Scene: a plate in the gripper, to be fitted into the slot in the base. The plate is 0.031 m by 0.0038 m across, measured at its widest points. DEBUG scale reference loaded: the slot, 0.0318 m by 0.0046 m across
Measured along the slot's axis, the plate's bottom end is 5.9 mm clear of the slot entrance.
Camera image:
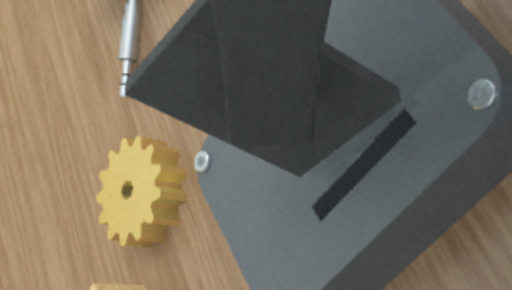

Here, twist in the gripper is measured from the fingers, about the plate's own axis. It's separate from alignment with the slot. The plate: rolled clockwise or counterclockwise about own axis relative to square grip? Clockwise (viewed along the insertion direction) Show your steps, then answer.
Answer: Across its leading end, its midline runs from (300, 170) to (400, 94)
Square in the fingers, that would run from (300, 168) to (401, 97)
So it's rolled about 3° counterclockwise
So: Counterclockwise

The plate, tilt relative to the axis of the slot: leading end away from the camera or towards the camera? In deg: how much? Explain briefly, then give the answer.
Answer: Leading end at (347, 135)
30 mm back along its center line: (233, 74)
If it were straight, that would be at (246, 106)
The difference has a component of 26.9 px away from the camera
At about 3.52 px/mm, that's 26.9 / 3.52 = 7.6 mm
Its back end leans asin(7.6 / 30) = 15° that way, so its leading end points towards the camera
So: 15 deg towards

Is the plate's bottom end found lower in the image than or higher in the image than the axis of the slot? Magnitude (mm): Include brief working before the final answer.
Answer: Leading end at (347, 135), slot at (360, 166)
Gap along the axis ≈ 5.9 mm
Pushed straight in, it lands at (363, 139)
Its miss has a component of 26.9 px up in the image
Scale that way ≈ 4.57 px/mm
Offset = 26.9 / 4.57 = 5.9 mm
So: 5.9 mm higher

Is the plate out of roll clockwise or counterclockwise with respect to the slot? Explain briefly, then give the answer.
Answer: Across its leading end, its midline runs from (300, 170) to (400, 94)
Matched to the slot, that would run from (302, 183) to (396, 82)
So it's rolled about 14° clockwise
So: Clockwise

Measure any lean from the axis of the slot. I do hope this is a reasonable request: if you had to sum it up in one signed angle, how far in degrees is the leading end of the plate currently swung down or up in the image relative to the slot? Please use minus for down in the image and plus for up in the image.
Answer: -10°

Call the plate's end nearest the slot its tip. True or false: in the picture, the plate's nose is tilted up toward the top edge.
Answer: False

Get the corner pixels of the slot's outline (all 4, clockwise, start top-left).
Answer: (404, 107), (415, 122), (320, 221), (311, 206)

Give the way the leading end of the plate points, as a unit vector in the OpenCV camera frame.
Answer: [0.78, 0.36, 0.51]

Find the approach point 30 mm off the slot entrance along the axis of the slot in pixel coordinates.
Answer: (264, 143)
